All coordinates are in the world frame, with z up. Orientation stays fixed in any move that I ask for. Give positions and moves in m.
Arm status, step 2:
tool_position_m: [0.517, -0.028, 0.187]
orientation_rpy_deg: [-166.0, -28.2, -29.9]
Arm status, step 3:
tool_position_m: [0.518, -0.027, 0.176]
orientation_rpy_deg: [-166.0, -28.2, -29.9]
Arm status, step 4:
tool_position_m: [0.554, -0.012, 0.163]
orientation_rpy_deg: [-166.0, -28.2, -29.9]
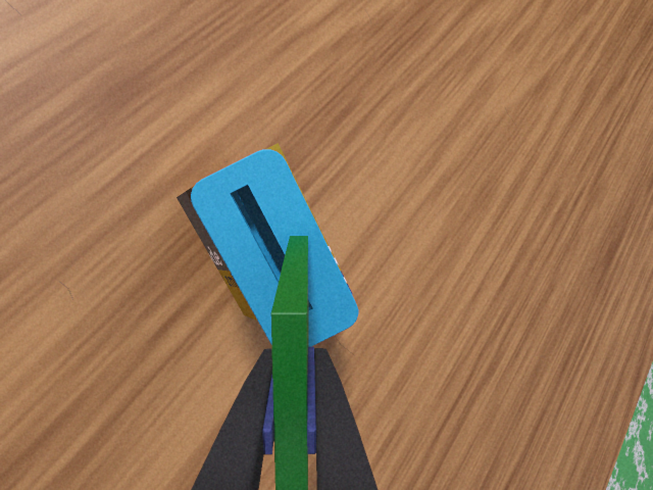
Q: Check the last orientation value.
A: [-166.0, -28.2, -29.9]
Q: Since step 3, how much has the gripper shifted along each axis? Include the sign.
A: [0.036, 0.015, -0.013]
